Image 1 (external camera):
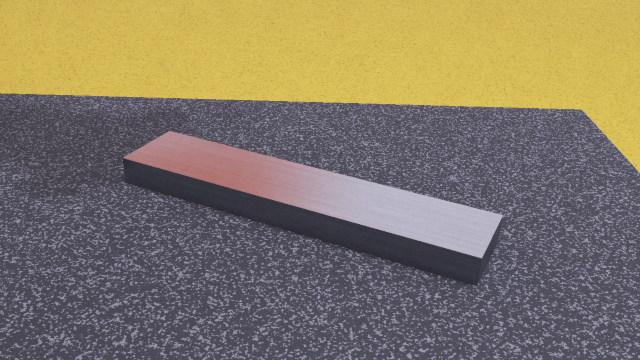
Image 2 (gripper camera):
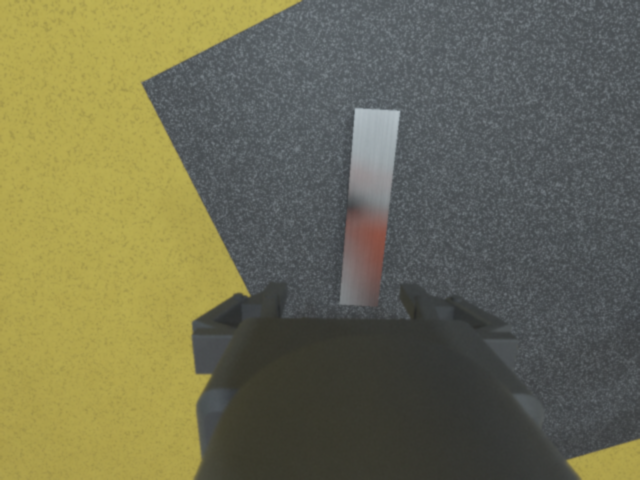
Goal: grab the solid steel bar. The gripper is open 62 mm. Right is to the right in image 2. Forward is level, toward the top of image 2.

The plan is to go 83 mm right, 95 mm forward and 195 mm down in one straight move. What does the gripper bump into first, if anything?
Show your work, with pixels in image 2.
Path of the gripper's tip: [343, 290] to [410, 140]
Height above the table: 182 mm to -13 mm
After 197 mm, a finger hits the solid steel bar at [365, 148].
Answer: The solid steel bar
